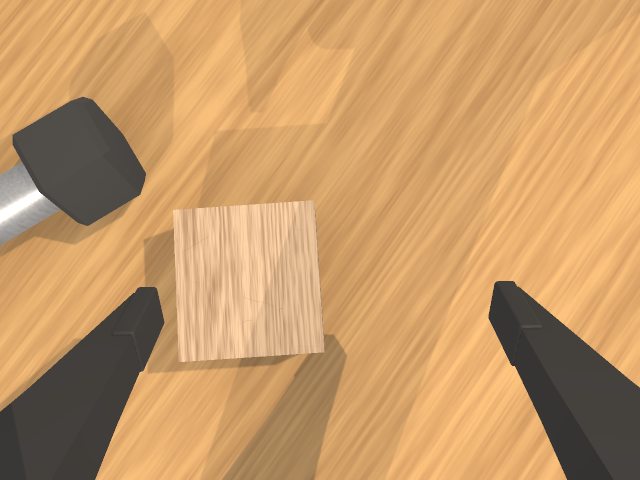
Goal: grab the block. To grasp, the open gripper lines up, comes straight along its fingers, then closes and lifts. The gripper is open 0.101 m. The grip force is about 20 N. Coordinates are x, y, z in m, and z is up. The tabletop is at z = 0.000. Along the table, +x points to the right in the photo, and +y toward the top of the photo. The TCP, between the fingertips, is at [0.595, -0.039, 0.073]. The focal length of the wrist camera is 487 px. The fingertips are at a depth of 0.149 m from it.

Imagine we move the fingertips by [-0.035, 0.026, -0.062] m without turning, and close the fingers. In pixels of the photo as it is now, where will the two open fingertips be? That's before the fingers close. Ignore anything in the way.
[132, 240] and [361, 236]

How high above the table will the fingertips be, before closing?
0.011 m

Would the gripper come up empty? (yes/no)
no
